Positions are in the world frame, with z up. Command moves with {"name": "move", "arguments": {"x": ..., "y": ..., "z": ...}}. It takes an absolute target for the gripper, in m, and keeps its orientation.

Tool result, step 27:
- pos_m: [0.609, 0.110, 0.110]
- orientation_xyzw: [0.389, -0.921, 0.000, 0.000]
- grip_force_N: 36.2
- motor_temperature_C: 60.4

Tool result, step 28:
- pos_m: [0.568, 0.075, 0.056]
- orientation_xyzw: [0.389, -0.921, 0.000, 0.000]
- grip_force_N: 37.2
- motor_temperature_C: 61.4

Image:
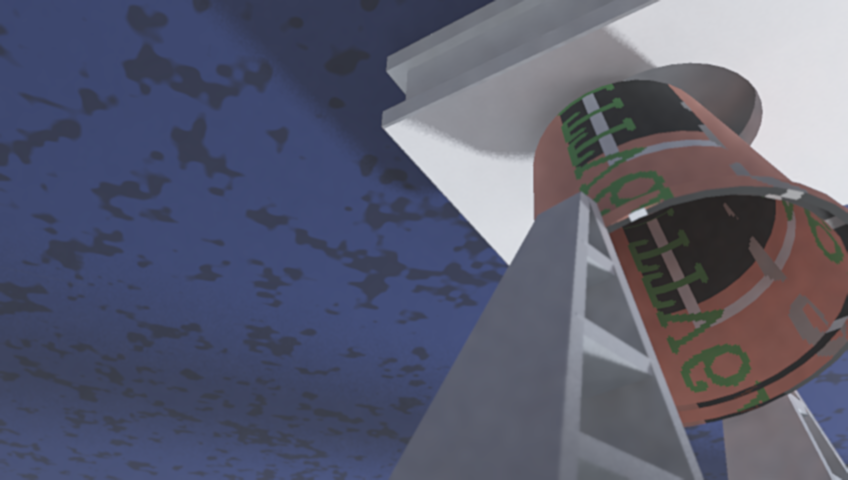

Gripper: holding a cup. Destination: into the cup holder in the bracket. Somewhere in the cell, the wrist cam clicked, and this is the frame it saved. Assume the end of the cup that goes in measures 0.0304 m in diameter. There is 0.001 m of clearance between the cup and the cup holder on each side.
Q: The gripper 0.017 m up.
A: {"name": "move", "arguments": {"x": 0.568, "y": 0.075, "z": 0.073}}
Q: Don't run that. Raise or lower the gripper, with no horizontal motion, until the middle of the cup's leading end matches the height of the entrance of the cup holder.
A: {"name": "move", "arguments": {"x": 0.568, "y": 0.075, "z": 0.050}}
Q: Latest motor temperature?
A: 61.4 C
